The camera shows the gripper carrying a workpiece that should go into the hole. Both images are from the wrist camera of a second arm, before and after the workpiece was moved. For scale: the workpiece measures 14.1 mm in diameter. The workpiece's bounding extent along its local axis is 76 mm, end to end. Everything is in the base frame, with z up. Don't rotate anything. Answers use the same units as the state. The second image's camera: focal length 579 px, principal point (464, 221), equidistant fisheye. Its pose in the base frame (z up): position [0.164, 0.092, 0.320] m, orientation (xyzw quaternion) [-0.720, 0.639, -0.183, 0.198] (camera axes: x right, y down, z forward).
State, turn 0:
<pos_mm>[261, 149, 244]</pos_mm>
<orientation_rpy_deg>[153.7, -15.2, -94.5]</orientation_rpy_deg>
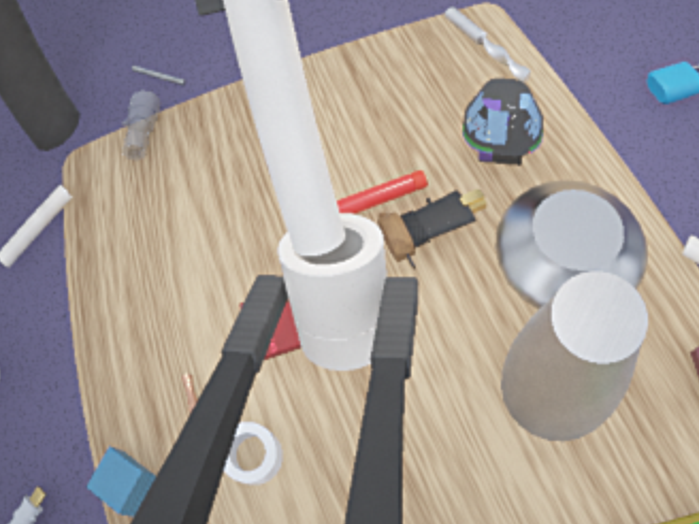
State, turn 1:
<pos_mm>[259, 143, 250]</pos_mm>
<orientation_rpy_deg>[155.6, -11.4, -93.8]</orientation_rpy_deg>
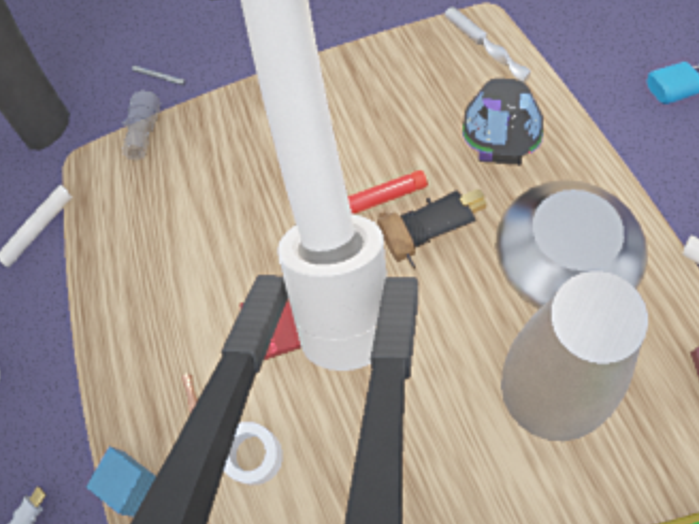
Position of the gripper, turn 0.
[261, 149, 244]
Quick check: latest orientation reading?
[155.6, -11.4, -93.8]
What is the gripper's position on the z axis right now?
250 mm
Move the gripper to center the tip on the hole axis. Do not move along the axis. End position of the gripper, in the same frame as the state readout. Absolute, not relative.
[262, 144, 249]
